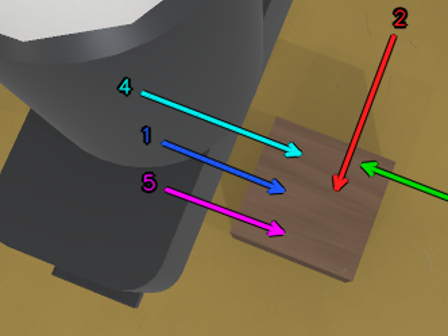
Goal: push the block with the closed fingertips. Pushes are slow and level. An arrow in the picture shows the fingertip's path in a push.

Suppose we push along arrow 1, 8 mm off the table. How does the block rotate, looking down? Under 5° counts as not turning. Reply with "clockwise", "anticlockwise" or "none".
none
